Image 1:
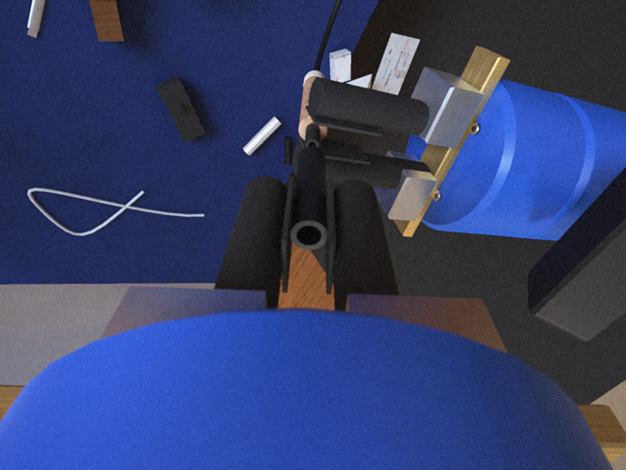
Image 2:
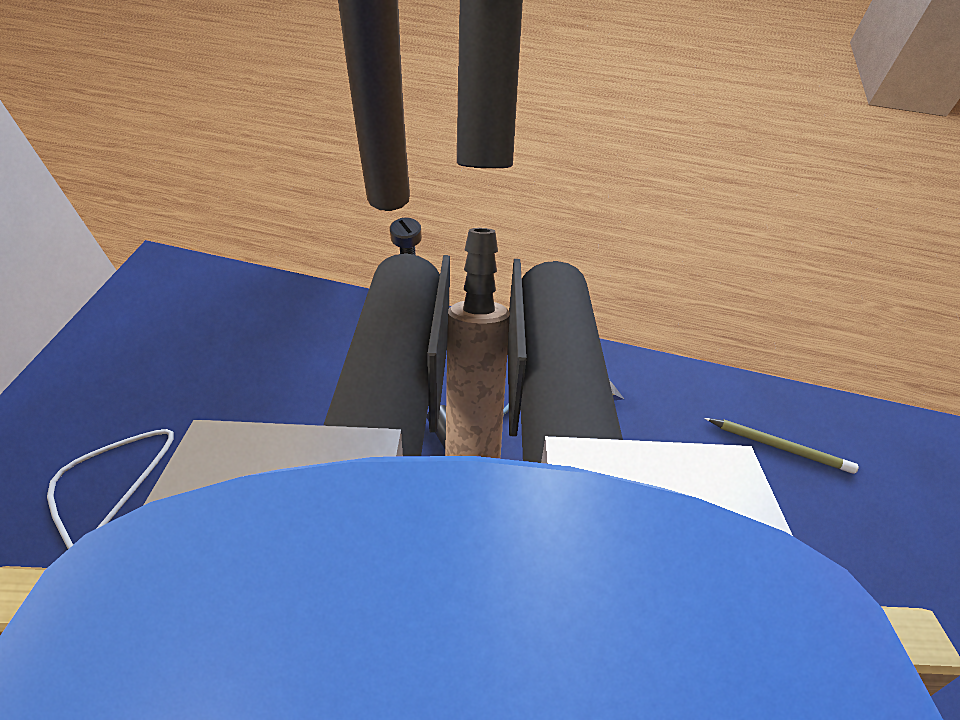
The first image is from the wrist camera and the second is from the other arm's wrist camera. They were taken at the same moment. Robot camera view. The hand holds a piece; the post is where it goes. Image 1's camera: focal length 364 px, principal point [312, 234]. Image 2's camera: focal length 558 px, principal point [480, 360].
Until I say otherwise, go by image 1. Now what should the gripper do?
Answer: It's lined up and straight, so guide it straight on.
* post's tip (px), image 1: [312, 145]
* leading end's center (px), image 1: [311, 158]
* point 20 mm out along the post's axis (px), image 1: [311, 170]
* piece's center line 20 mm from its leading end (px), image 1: [310, 187]
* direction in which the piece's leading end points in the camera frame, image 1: [0.01, -0.61, 0.79]
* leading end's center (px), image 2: [484, 165]
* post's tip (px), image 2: [482, 230]
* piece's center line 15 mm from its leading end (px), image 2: [488, 65]
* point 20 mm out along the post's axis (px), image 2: [487, 107]
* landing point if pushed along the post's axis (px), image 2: [482, 230]
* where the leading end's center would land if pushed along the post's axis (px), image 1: [312, 145]

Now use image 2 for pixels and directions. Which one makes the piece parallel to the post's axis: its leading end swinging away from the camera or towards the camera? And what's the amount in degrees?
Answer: 0°
